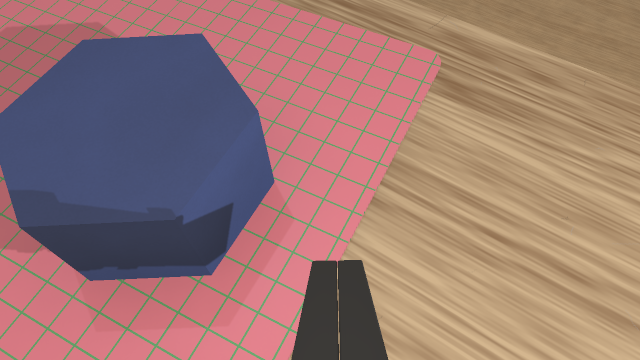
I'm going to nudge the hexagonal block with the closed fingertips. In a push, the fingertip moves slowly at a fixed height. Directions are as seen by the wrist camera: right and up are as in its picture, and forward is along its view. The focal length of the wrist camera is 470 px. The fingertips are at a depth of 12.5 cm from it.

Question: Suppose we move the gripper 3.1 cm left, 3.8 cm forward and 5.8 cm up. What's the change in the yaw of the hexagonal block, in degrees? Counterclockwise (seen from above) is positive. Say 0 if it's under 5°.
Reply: 20

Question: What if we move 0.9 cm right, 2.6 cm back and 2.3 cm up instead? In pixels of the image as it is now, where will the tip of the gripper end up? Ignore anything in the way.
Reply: (384, 216)
